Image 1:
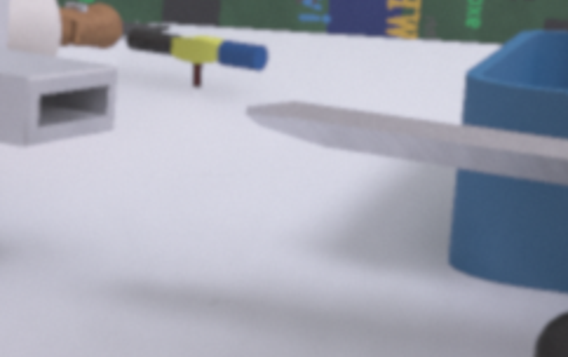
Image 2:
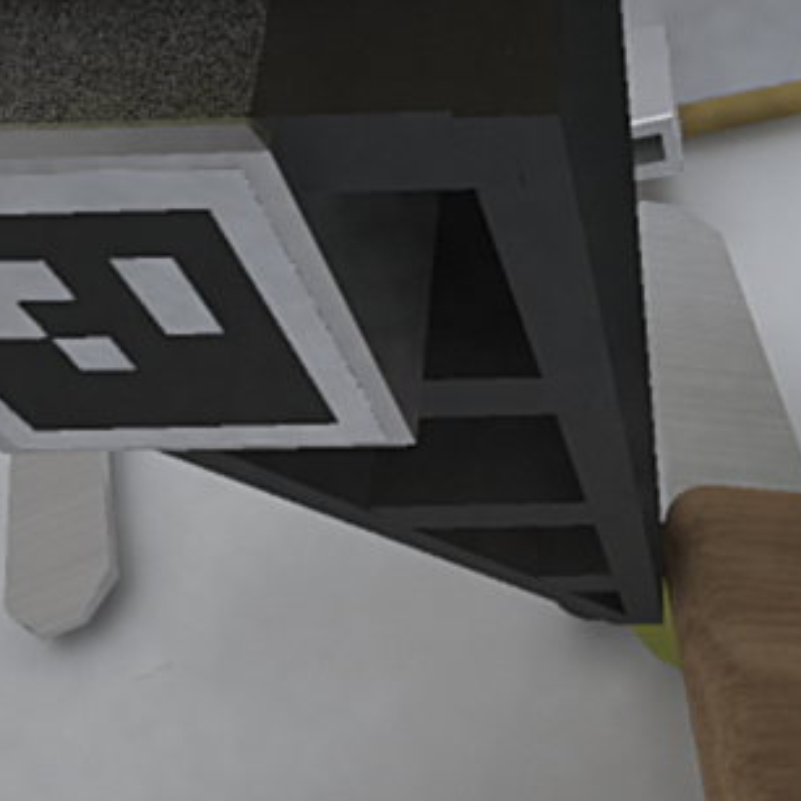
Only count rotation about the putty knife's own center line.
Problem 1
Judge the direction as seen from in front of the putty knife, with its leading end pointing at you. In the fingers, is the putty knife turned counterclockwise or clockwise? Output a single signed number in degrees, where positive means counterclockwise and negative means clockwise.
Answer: 14
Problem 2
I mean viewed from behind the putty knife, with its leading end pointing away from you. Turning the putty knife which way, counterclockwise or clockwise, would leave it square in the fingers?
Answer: counterclockwise
